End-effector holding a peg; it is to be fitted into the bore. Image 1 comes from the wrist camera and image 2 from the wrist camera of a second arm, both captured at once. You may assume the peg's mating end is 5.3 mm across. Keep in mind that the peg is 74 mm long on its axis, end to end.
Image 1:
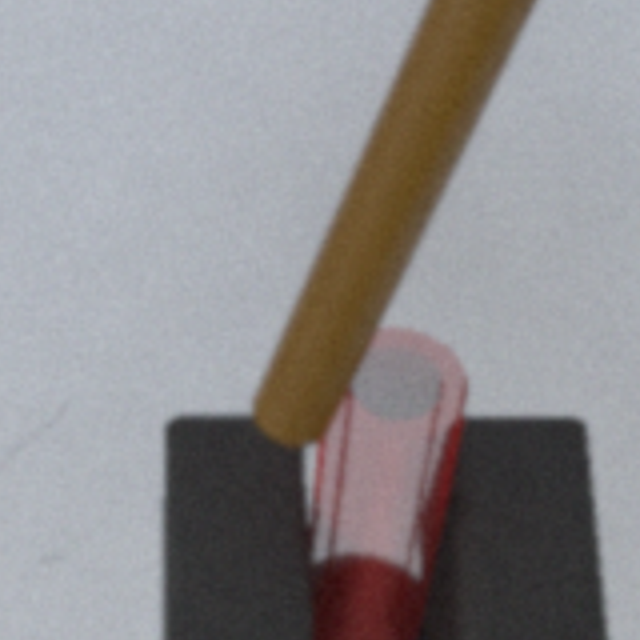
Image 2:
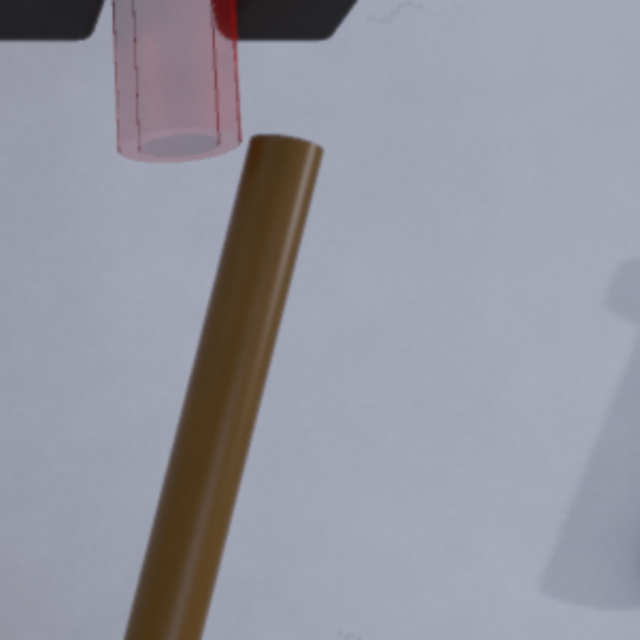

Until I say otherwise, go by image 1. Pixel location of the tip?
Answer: [290, 414]

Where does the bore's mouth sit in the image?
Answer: [396, 382]

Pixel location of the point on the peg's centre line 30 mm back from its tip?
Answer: [460, 46]

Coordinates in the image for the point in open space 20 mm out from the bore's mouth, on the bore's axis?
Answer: [429, 172]

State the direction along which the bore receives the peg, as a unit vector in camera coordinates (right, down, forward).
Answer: [-0.01, 0.61, 0.79]

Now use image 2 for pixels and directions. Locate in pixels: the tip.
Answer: [286, 144]

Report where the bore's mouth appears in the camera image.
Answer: [178, 146]

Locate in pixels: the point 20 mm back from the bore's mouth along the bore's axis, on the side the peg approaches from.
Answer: [190, 407]

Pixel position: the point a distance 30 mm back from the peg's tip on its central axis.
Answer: [187, 540]

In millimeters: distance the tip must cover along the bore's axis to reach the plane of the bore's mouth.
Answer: 1 mm

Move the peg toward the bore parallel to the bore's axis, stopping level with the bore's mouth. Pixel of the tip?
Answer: [285, 133]

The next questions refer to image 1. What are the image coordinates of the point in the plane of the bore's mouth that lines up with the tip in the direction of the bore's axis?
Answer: [290, 422]

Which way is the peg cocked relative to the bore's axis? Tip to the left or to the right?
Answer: left

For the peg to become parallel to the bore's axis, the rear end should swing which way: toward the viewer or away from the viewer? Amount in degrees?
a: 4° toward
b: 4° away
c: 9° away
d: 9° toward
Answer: d

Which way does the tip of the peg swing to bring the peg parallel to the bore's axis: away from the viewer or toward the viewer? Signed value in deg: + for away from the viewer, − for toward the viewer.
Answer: 9

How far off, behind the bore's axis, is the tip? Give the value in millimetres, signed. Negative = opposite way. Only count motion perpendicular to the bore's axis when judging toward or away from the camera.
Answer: -4

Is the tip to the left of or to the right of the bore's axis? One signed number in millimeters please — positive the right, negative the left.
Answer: -6

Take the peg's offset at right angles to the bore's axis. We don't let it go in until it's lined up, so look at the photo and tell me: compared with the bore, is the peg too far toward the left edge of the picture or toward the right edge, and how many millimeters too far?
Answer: Toward the left edge, 6 mm

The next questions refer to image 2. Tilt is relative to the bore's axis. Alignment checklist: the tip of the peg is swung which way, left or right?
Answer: right

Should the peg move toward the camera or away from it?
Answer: away

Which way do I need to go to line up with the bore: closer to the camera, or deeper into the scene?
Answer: Deeper into the scene.
